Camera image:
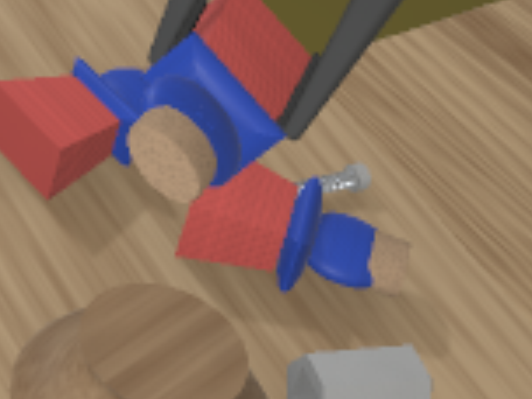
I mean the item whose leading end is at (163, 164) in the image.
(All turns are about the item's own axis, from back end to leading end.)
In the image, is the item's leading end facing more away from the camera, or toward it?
Toward
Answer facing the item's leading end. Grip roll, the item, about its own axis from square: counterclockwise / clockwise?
Clockwise
